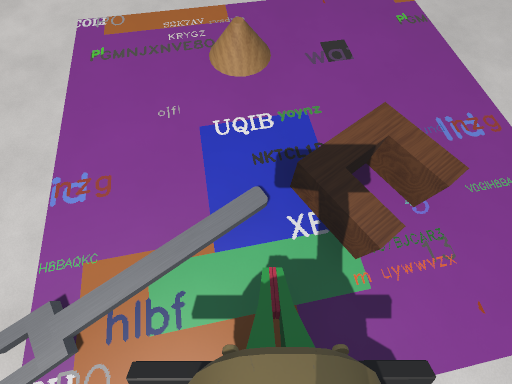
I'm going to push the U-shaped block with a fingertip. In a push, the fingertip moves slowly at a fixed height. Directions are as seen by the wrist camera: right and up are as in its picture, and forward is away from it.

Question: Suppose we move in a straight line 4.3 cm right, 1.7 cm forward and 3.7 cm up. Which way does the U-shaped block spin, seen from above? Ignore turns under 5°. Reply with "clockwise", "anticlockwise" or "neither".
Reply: neither

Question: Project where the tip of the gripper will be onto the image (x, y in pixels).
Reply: (341, 199)
